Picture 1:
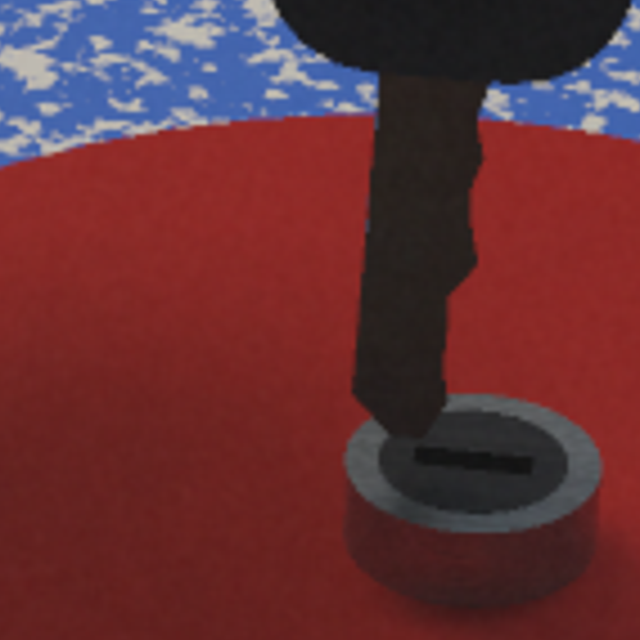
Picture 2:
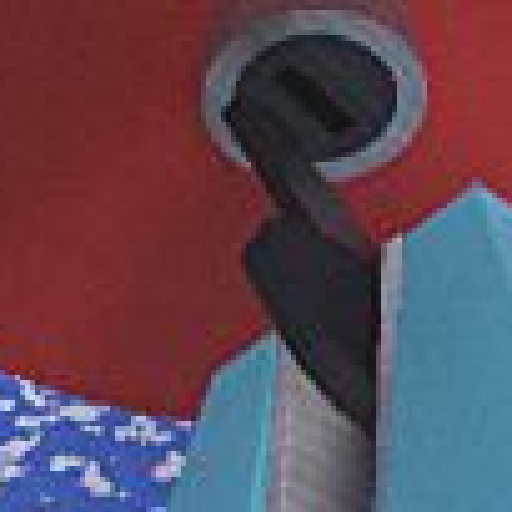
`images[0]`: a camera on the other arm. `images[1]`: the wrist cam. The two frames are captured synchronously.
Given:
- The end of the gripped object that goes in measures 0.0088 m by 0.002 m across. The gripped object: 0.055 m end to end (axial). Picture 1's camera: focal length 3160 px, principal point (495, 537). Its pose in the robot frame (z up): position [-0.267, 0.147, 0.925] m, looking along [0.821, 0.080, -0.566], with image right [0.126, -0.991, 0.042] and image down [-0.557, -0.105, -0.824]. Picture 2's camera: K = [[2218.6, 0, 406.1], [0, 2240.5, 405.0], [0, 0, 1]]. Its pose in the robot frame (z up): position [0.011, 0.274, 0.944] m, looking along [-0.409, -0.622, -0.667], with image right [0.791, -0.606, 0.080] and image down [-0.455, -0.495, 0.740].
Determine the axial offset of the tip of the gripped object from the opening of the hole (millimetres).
4

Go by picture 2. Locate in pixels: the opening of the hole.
(314, 99)

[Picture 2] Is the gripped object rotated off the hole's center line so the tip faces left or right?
Left

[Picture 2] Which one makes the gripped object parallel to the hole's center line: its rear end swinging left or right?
Left

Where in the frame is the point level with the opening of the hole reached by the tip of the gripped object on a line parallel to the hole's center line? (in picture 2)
(254, 83)

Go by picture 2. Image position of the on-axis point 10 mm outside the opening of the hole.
(321, 176)

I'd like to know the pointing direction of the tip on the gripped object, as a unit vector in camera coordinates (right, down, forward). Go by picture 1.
[-0.10, 0.96, 0.26]

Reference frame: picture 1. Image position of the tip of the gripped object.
(406, 433)

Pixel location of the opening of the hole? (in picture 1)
(473, 461)

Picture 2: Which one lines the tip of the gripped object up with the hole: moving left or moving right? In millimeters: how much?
5 mm right

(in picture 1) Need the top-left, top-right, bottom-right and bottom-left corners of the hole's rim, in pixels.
(416, 445), (535, 458), (531, 476), (411, 463)

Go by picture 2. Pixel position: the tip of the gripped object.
(255, 111)

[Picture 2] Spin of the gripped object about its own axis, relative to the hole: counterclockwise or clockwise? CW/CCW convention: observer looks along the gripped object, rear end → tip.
Counterclockwise

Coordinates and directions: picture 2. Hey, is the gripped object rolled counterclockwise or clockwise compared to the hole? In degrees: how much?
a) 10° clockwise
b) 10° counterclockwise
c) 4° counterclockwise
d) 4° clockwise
b

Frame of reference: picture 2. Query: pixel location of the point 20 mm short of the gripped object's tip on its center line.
(329, 226)

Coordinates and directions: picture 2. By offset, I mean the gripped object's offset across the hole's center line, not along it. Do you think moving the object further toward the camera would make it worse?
Yes

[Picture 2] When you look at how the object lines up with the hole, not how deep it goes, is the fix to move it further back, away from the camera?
Yes

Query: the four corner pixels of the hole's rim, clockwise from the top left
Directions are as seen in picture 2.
(269, 76), (292, 60), (358, 122), (336, 137)

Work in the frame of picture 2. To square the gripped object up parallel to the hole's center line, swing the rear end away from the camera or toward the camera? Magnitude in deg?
11° away

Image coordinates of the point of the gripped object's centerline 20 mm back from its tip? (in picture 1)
(429, 175)

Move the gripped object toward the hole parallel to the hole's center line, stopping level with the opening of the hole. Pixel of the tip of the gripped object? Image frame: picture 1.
(404, 474)

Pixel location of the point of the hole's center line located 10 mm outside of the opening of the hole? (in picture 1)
(478, 350)

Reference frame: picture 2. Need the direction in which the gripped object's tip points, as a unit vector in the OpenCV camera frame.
[-0.35, -0.56, 0.76]
